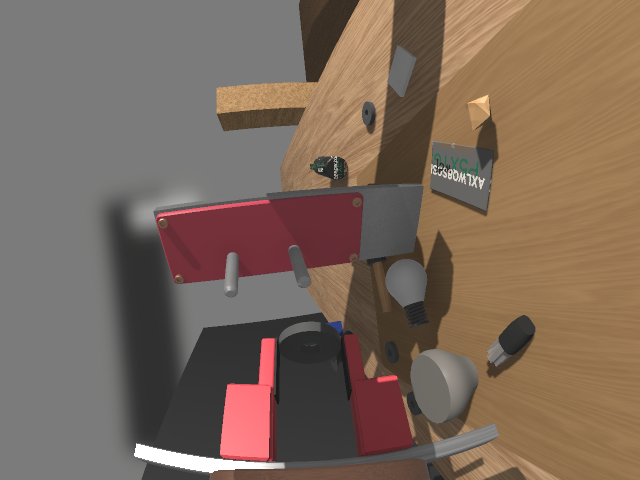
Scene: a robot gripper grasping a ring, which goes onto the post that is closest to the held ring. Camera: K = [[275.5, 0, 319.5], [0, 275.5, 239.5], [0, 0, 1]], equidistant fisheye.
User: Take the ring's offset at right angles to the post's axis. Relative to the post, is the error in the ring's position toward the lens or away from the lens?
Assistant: Toward the lens
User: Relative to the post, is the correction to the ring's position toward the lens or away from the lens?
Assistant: Away from the lens
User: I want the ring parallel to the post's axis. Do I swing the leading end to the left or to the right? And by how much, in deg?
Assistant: 10.6° left
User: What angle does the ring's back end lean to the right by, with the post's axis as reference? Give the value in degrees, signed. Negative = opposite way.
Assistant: -10.6
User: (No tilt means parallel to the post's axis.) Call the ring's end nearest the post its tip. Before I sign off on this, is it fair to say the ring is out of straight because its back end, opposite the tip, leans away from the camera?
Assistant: Yes
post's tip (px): (304, 284)
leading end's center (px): (309, 339)
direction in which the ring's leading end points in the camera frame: [-0.07, -0.57, 0.82]
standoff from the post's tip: 46.3 mm
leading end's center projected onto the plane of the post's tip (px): (292, 277)
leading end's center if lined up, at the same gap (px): (325, 345)
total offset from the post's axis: 8.8 mm
